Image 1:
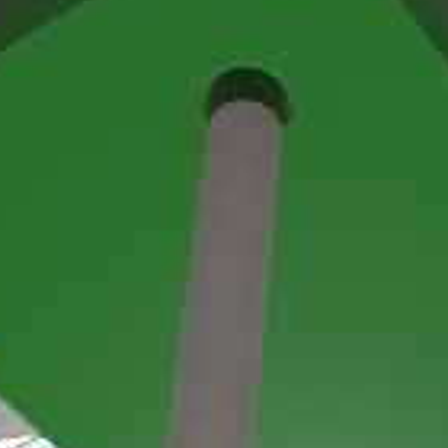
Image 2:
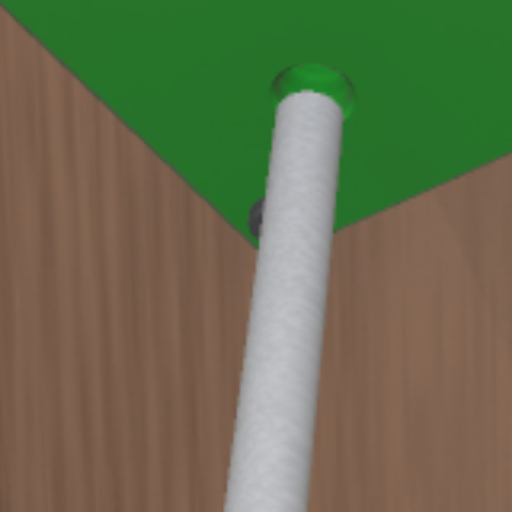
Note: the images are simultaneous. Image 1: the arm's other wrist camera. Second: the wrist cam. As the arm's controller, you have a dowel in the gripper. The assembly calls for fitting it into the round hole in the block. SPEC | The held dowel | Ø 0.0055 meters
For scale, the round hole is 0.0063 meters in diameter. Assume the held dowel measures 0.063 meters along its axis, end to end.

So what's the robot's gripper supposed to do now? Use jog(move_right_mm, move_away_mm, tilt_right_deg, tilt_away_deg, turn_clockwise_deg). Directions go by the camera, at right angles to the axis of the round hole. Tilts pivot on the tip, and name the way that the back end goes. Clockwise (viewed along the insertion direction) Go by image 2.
jog(0.1, 0.4, 0, 0, 0)
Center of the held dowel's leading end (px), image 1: (245, 126)
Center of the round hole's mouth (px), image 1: (247, 103)
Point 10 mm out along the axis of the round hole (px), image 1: (237, 184)
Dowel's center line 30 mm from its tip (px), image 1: (214, 407)
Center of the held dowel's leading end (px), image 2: (310, 114)
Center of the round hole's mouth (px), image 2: (313, 96)
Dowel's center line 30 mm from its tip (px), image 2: (277, 403)
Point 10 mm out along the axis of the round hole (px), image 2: (303, 181)
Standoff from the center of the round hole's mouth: 3 mm
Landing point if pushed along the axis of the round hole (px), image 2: (312, 93)
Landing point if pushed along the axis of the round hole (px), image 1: (248, 107)
